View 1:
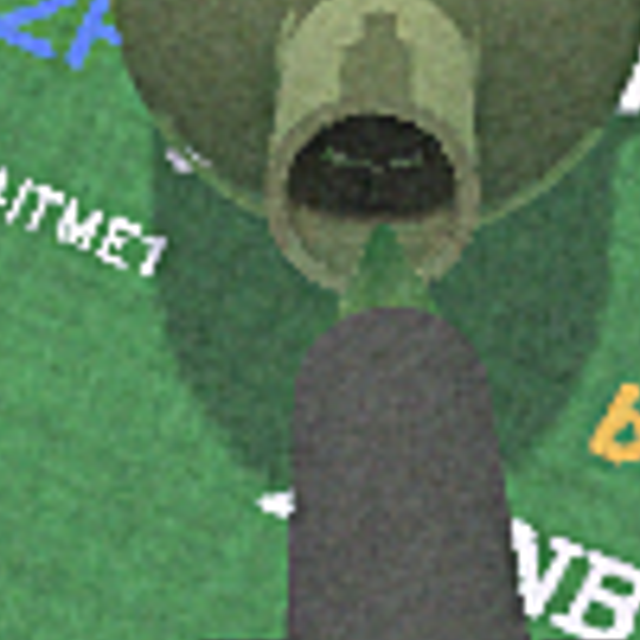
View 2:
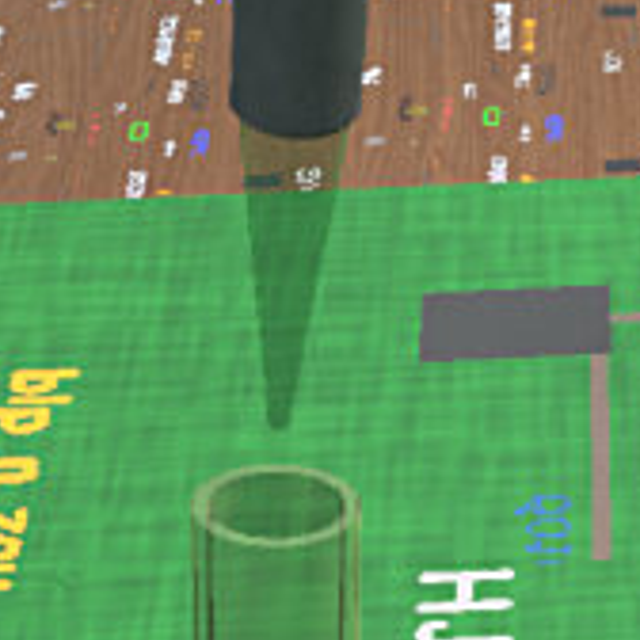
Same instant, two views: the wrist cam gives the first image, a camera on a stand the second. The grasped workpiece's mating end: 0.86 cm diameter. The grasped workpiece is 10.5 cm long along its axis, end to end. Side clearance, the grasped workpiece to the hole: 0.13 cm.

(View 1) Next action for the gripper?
It's lined up and straight, so push it straight in.
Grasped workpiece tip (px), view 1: x=381, y=237
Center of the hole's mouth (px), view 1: x=371, y=196
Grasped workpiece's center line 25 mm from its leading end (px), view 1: x=390, y=377
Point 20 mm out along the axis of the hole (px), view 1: x=366, y=306
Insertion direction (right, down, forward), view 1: [0.00, -0.24, 0.97]
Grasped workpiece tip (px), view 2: x=278, y=424
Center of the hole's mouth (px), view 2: x=276, y=504
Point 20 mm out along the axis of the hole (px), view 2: x=276, y=285
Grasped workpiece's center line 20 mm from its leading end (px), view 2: x=290, y=201
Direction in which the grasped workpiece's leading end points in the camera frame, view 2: [-0.12, 0.88, 0.47]
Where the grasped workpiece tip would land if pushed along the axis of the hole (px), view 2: x=278, y=508
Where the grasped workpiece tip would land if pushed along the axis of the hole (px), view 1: x=382, y=197

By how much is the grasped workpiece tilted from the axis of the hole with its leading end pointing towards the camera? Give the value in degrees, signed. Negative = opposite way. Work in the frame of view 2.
-1
